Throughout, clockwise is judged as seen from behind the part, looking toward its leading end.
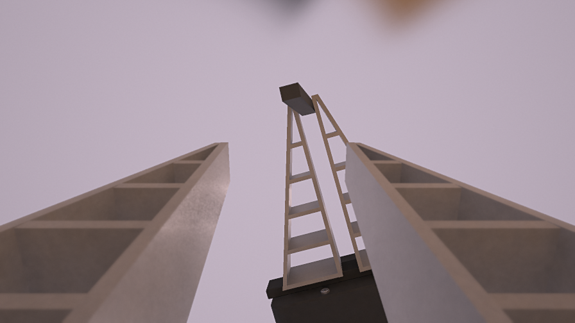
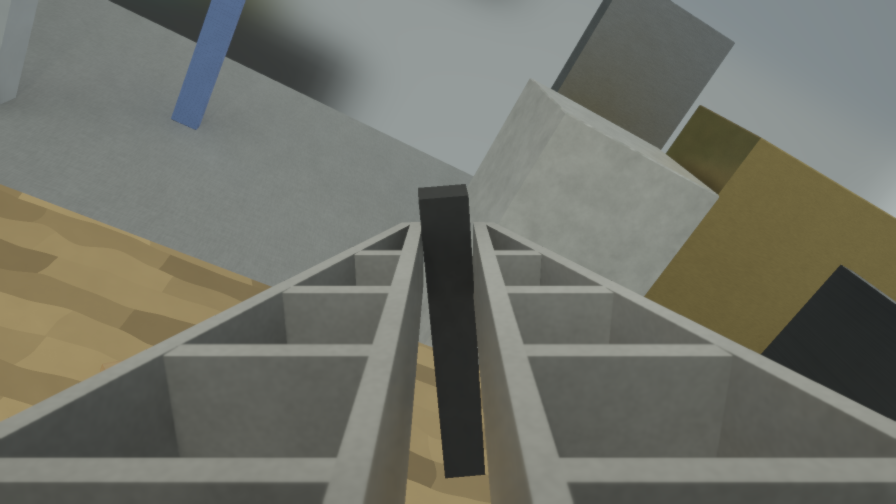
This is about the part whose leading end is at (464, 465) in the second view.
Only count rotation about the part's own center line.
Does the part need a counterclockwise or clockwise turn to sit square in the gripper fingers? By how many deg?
Clockwise, 2.8 degrees
